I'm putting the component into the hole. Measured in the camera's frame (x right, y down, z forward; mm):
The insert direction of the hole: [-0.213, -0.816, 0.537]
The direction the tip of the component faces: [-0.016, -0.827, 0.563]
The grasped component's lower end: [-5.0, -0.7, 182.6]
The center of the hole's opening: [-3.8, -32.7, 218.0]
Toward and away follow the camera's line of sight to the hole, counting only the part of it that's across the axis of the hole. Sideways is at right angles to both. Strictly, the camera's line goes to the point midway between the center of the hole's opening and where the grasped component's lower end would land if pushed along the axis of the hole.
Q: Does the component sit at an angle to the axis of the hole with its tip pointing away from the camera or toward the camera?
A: Away

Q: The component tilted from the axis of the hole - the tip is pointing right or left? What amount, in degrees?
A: Right, 11°

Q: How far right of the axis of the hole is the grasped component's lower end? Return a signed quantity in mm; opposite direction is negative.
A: -9

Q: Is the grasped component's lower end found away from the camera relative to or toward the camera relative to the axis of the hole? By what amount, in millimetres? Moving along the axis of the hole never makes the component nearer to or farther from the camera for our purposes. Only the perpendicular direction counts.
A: Toward, 13 mm
